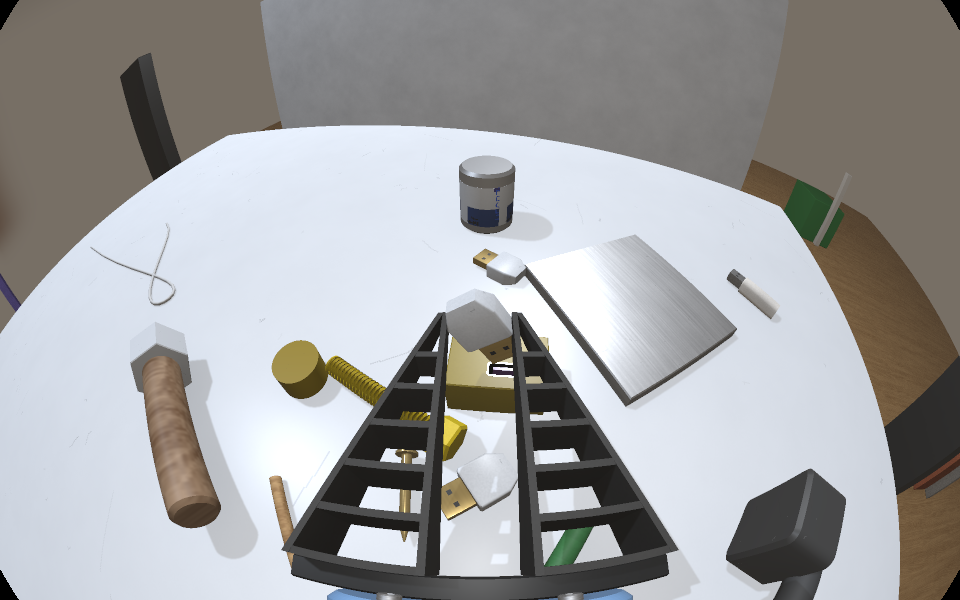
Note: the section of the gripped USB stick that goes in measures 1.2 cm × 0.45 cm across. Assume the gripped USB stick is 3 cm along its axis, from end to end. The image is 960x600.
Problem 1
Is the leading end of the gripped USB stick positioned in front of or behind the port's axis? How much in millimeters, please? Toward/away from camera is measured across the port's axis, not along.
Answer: 0.0 mm
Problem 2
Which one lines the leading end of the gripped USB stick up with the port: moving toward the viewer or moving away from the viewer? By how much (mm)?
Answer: 0.0 mm
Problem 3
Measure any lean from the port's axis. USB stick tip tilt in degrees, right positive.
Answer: 32
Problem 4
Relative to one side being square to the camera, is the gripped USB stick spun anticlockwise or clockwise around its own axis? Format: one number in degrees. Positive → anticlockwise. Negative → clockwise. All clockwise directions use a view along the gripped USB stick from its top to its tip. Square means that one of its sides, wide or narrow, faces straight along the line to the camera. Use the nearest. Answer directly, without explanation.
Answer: -29
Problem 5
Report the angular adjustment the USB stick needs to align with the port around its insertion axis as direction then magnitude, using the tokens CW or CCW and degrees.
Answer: CW 5
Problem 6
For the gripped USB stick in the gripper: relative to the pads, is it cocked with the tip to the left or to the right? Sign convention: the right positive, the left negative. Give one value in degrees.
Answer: 32
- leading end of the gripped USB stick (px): [507, 354]
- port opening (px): [505, 369]
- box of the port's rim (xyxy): [488, 363, 521, 376]
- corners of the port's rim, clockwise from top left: [489, 363], [521, 365], [521, 376], [488, 374]
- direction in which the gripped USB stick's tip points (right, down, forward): [0.53, 0.65, 0.55]
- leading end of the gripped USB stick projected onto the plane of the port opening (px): [505, 369]
